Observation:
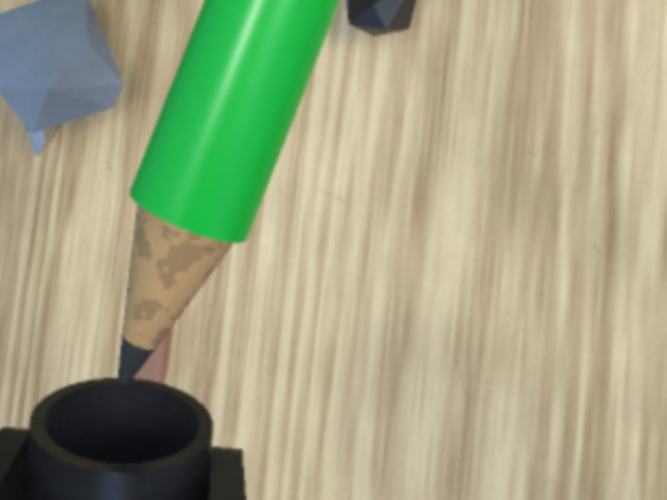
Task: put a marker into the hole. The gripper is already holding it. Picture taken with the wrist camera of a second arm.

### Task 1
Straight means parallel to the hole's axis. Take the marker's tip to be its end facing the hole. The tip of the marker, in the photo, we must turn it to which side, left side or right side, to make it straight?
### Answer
right
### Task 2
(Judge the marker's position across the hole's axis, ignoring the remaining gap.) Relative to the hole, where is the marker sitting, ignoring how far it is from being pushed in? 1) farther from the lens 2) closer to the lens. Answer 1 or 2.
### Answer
1
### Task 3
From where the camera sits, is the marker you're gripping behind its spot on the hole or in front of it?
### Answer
Behind
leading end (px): (123, 381)
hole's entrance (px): (122, 419)
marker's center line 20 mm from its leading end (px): (187, 216)
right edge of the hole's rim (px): (199, 422)
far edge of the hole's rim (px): (125, 383)
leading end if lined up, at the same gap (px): (124, 391)
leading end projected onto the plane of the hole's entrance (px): (121, 408)
